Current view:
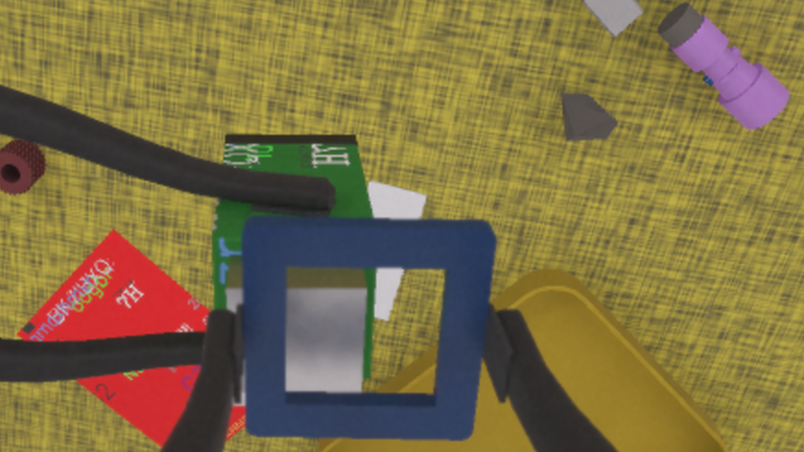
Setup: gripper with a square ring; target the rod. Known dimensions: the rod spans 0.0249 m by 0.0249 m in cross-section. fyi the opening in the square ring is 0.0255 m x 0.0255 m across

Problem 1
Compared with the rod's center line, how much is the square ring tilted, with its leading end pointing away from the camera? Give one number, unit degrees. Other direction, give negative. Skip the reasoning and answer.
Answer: 1
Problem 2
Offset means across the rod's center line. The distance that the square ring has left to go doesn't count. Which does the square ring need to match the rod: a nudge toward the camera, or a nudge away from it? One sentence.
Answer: It needs a nudge away from the camera.
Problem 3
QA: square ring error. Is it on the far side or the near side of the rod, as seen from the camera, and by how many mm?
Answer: Near side, 10.2 mm
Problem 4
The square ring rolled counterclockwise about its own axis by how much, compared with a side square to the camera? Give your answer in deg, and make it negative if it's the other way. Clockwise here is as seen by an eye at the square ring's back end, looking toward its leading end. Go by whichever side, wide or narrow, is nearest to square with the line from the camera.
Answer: -7
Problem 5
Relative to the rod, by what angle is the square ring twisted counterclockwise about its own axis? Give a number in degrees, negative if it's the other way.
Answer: 0
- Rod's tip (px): (295, 349)
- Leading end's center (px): (362, 327)
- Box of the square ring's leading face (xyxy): [243, 214, 493, 426]
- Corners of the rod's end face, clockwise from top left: (226, 288), (366, 288), (360, 405), (229, 405)
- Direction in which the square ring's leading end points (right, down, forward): [0.01, -0.49, 0.87]
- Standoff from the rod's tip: 12.2 mm
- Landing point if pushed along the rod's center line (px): (357, 293)
